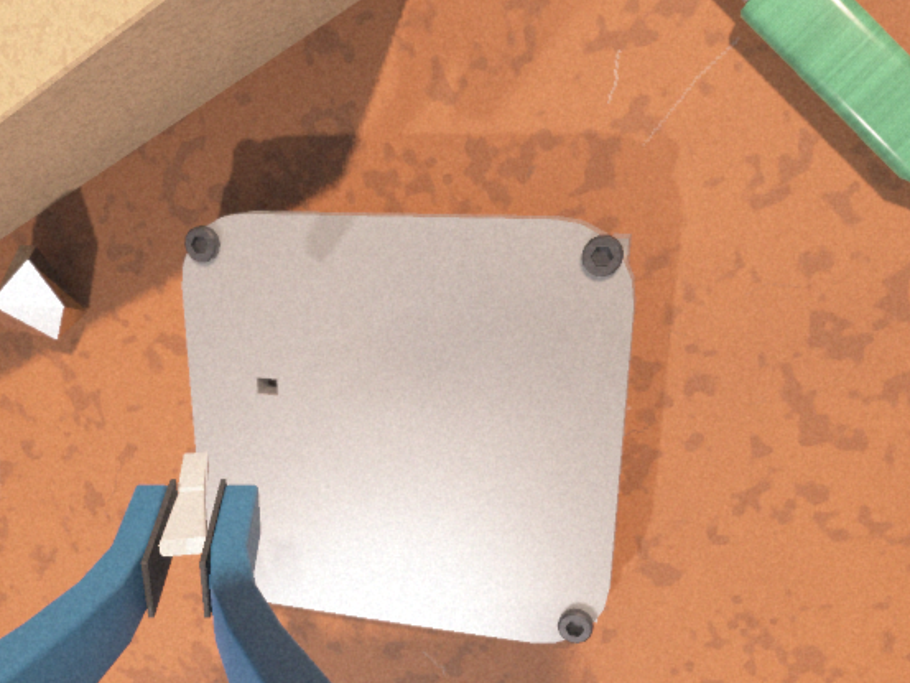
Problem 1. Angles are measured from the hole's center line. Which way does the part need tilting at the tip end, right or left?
Right

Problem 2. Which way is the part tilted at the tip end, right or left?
Left

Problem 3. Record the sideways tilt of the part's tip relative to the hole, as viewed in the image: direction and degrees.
Left, 25°

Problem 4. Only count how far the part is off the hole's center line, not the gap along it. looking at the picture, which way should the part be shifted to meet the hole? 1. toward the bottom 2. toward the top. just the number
2

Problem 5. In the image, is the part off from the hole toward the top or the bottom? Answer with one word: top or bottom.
bottom

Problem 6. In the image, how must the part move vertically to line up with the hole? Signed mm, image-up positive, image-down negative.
+5 mm
